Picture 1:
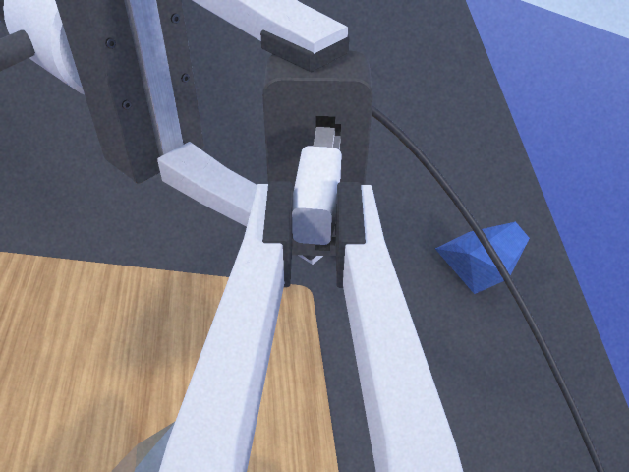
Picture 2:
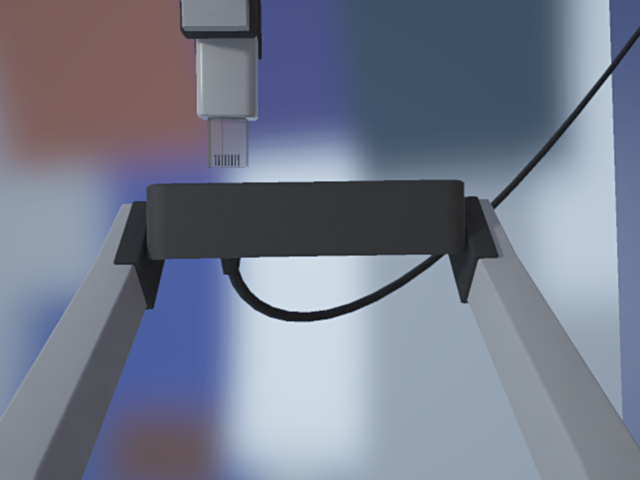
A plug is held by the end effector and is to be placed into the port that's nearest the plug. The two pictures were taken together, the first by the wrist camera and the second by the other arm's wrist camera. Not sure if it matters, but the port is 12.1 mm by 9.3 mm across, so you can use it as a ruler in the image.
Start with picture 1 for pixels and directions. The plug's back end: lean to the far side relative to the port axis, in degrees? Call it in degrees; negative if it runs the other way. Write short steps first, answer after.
If it were straight, the plug would be seen about 35° from end-on
It's seen about 37° from end-on
Its back end leans 37 - 35 = 2° to the far side, so its tip points to the near side
Answer: 2
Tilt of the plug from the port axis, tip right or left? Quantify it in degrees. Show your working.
Tip at [325, 140]
30 mm back along its center line: [316, 195]
If it were straight, that would be at [325, 193]
The difference has a component of 9.3 px left
At about 3.05 px/mm, that's 9.3 / 3.05 = 3.0 mm
Its back end leans asin(3.0 / 30) = 6° that way, so its tip points right
Answer: Right, 6 degrees
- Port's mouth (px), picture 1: [325, 130]
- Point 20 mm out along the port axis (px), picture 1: [325, 163]
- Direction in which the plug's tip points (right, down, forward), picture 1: [0.11, -0.72, 0.69]
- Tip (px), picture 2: [228, 167]
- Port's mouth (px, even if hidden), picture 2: [229, 188]
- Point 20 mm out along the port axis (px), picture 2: [228, 123]
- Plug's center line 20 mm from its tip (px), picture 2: [228, 102]
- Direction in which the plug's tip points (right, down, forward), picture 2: [-0.01, 0.99, 0.12]
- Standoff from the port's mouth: 6.4 mm
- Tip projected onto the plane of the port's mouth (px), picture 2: [228, 188]
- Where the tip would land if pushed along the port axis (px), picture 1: [325, 129]
